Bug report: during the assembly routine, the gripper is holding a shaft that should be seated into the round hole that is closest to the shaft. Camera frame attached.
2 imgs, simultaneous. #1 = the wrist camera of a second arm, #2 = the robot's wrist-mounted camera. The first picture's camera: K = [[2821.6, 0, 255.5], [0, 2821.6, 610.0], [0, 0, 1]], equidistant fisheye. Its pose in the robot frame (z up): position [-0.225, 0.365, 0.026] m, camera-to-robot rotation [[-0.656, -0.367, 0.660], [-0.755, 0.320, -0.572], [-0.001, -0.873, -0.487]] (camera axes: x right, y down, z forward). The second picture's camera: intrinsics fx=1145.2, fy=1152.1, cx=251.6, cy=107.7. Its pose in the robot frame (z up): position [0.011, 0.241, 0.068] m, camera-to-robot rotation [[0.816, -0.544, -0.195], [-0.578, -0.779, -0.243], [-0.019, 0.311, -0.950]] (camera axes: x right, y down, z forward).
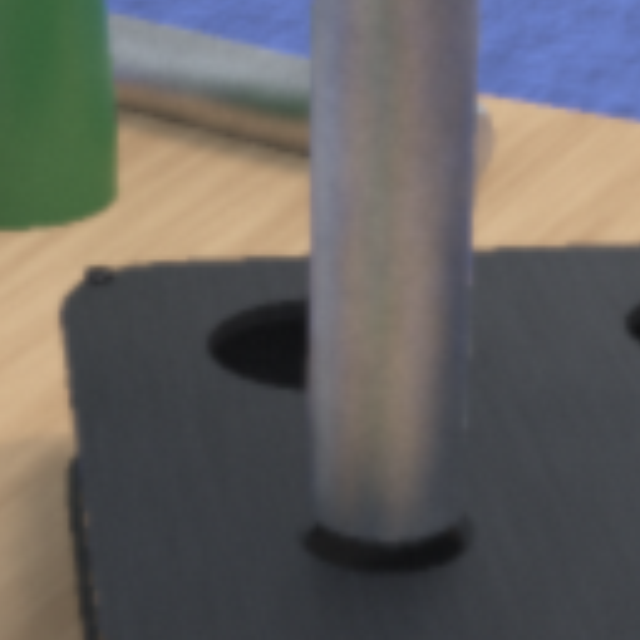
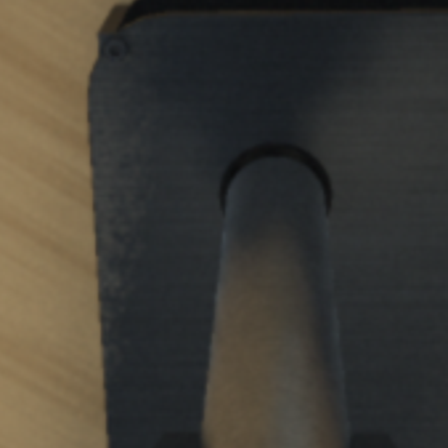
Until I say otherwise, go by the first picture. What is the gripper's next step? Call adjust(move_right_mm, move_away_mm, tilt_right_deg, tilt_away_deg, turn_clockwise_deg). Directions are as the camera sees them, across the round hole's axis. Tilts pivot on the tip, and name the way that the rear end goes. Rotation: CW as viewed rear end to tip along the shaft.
adjust(0.0, 0.0, 0, 0, 0)

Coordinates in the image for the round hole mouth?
[384, 530]

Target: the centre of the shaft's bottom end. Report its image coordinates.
[385, 520]

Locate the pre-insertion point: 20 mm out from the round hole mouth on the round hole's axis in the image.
[388, 360]

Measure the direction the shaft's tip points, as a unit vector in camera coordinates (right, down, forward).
[0.00, 0.87, 0.49]

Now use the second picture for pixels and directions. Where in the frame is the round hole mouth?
[275, 195]

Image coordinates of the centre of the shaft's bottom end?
[275, 198]

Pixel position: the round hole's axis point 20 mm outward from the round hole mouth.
[275, 245]

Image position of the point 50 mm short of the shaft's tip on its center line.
[275, 348]

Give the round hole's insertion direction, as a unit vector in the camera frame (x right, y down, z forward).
[0.02, -0.31, 0.95]

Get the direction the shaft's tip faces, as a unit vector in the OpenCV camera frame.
[0.02, -0.31, 0.95]

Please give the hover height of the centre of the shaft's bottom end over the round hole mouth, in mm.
1.2 mm

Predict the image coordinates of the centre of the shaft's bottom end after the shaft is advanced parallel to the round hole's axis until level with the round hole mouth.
[275, 195]

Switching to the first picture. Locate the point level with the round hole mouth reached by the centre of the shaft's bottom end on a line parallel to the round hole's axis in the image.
[385, 530]

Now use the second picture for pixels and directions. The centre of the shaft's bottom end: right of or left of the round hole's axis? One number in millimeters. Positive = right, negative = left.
0.0
